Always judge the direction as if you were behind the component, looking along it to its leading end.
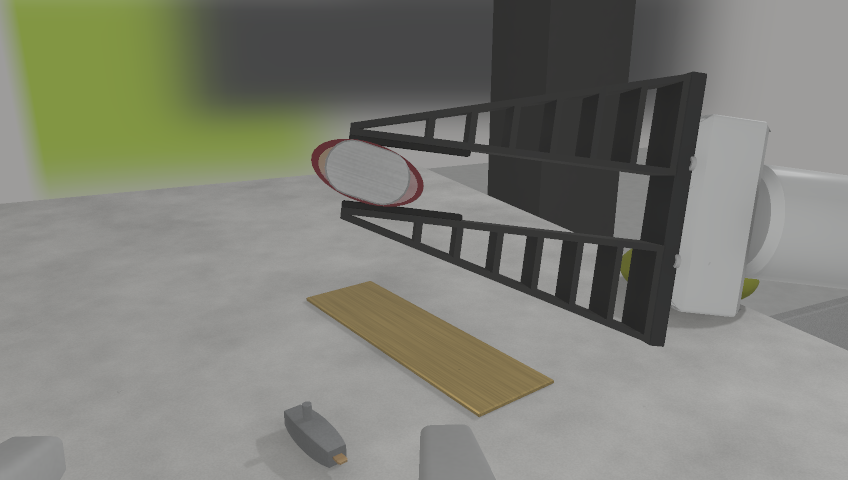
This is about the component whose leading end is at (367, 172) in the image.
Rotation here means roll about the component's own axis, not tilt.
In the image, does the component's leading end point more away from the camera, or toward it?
toward
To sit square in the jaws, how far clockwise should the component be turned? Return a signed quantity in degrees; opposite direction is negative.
11
